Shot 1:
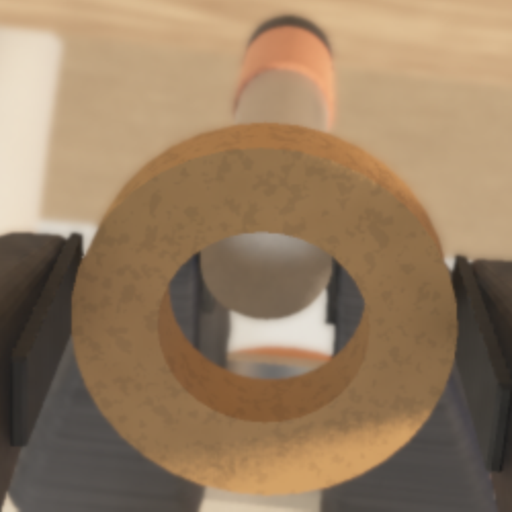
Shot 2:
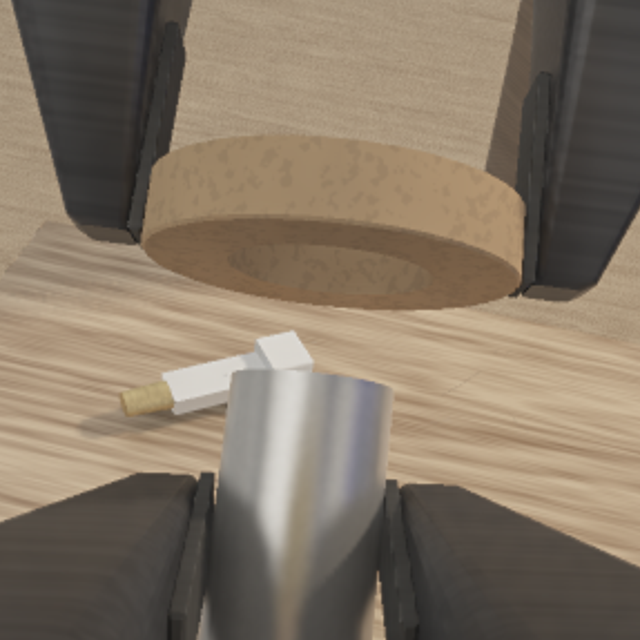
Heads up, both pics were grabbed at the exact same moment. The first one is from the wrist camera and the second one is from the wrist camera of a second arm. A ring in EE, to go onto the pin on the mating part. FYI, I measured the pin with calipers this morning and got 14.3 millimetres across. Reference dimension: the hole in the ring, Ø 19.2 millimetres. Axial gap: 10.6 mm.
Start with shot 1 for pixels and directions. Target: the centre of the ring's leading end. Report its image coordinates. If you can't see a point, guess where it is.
(267, 291)

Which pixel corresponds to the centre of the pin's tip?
(266, 261)

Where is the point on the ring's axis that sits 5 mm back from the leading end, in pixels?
(264, 319)

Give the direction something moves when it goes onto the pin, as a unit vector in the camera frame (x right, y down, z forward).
[0.02, -0.25, 0.97]

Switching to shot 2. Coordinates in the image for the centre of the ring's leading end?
(330, 271)

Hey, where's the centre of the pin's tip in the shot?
(312, 382)

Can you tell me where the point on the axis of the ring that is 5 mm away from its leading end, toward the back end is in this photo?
(335, 219)

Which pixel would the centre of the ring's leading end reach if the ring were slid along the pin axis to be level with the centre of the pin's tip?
(318, 386)

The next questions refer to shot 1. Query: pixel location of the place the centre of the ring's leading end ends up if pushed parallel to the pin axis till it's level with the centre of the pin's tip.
(272, 242)

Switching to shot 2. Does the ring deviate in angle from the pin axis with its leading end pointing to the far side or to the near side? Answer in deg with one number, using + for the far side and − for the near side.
0

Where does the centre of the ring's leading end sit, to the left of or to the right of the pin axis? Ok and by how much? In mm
Right, 1 mm

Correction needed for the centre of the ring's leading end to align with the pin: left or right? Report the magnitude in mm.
Left, 1 mm

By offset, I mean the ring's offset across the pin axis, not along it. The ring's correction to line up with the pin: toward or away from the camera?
Toward

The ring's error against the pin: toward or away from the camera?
Away

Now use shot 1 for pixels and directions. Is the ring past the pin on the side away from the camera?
No

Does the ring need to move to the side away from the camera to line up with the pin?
Yes
